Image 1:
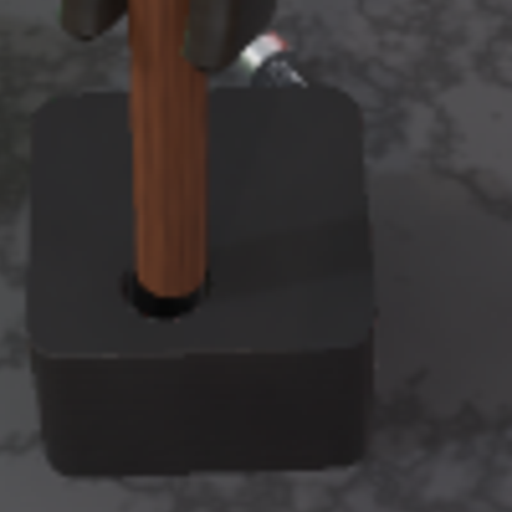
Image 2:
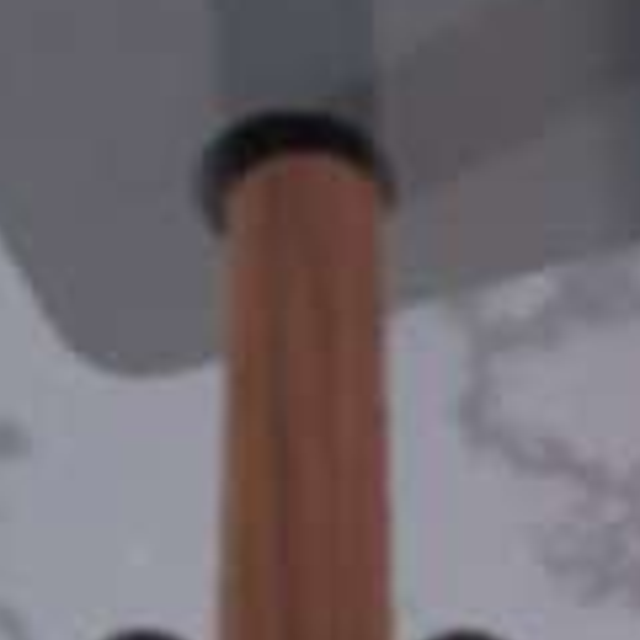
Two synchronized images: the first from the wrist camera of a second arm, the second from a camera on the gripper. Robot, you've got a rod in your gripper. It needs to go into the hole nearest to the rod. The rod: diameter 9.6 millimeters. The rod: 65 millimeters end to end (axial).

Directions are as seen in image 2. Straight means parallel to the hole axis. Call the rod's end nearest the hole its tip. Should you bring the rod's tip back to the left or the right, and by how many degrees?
The right, 2°
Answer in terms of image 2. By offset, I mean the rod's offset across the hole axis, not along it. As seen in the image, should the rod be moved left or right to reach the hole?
Left
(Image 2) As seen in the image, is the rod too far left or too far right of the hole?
Too far right
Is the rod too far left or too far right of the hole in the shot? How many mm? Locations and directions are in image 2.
Right, 0.8 mm
